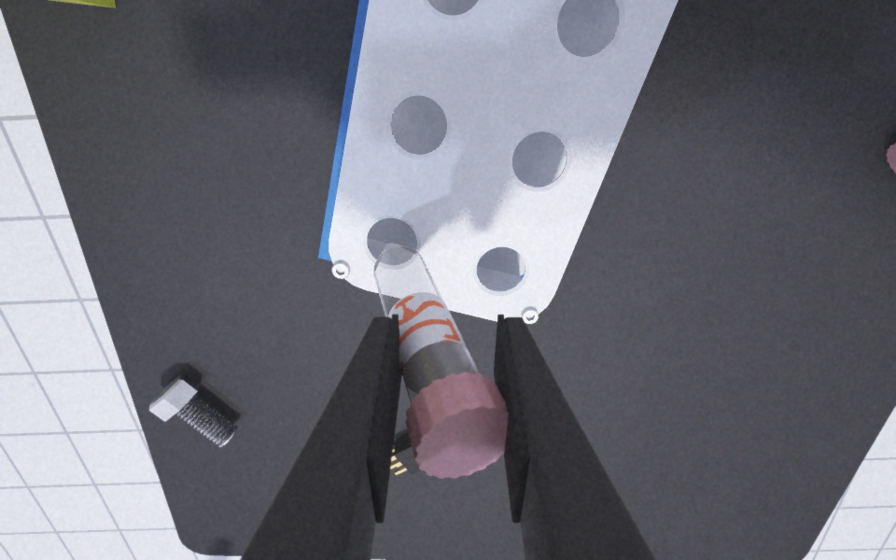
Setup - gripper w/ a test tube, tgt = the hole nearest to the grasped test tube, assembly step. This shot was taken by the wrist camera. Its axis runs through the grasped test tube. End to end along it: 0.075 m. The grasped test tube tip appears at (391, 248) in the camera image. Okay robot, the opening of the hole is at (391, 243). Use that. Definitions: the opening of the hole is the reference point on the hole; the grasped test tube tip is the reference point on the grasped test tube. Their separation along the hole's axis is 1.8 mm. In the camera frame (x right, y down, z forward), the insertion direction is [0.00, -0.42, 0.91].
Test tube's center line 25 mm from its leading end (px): (407, 291)
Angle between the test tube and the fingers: 17°
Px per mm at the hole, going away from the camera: 2.9

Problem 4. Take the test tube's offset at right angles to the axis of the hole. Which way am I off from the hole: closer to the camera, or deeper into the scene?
Deeper into the scene.
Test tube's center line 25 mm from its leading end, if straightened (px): (379, 282)
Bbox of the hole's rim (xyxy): [366, 219, 416, 266]

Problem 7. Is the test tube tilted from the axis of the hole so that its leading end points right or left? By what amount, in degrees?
18° left
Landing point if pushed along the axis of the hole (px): (391, 245)
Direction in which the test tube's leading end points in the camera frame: [-0.28, -0.52, 0.80]

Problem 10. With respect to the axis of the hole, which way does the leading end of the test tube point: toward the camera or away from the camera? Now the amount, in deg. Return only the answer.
2° toward

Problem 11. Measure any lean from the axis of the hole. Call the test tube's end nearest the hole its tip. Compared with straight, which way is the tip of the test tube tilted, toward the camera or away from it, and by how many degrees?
Toward the camera, 2°
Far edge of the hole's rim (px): (384, 265)
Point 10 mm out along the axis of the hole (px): (387, 255)
